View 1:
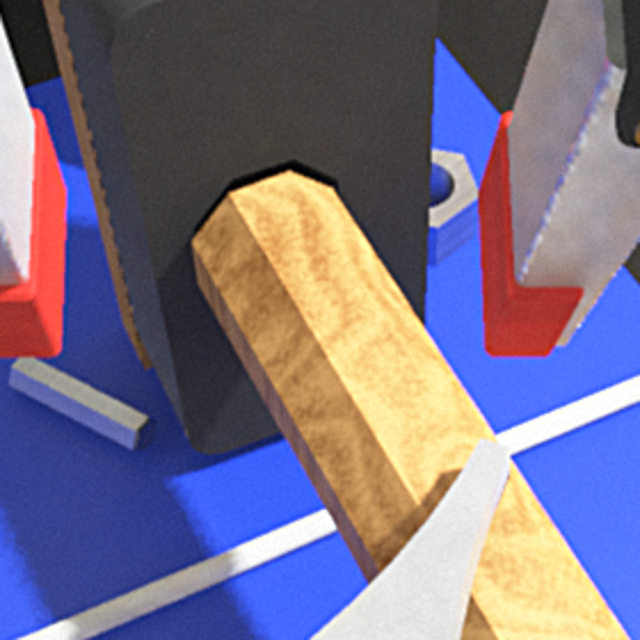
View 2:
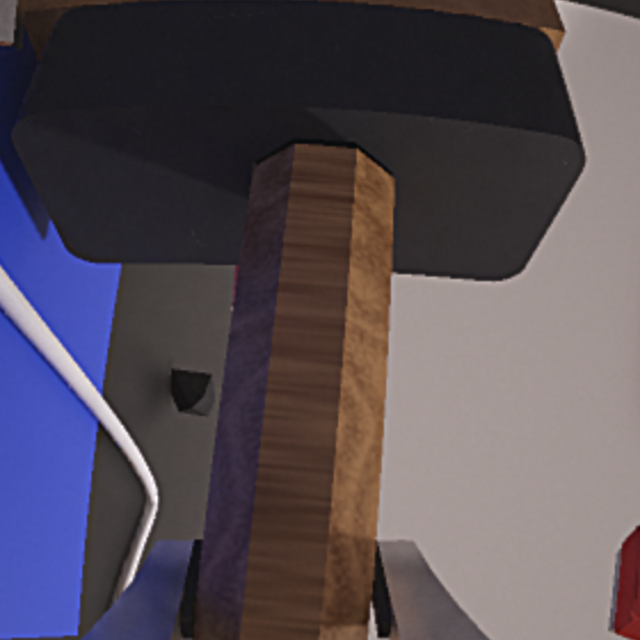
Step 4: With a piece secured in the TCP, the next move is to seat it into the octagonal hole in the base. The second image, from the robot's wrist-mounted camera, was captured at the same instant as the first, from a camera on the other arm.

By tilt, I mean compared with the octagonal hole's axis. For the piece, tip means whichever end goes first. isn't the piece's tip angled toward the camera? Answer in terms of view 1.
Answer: yes
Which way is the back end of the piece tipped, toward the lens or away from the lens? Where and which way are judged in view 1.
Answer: Away from the lens
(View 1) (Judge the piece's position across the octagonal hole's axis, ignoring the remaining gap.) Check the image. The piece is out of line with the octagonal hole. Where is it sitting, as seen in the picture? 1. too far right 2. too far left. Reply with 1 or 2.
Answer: 2
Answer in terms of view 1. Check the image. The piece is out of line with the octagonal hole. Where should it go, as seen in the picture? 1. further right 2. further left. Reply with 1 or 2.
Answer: 1
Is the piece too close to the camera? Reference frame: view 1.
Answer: Yes.
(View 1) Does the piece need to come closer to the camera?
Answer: No.
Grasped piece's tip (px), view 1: x=264, y=237
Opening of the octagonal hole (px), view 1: x=268, y=227
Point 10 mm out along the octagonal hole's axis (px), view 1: x=289, y=263
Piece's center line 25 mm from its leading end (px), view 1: x=324, y=335
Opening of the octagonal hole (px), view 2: x=320, y=185
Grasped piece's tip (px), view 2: x=322, y=188
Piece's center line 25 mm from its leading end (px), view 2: x=313, y=296
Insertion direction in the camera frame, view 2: [0.05, -0.96, 0.26]
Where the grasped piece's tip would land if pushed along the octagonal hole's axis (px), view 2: x=323, y=180
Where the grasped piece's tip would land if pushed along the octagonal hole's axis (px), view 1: x=259, y=228
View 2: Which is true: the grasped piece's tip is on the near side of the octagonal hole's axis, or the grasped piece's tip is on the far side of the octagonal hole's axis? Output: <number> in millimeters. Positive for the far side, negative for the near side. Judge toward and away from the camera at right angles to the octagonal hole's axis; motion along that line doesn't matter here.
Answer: -1.8
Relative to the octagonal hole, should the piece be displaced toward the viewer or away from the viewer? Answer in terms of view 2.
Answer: Away from the viewer
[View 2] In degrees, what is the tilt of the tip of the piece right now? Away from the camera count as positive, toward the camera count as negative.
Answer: -2°
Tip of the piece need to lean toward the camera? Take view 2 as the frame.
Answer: No
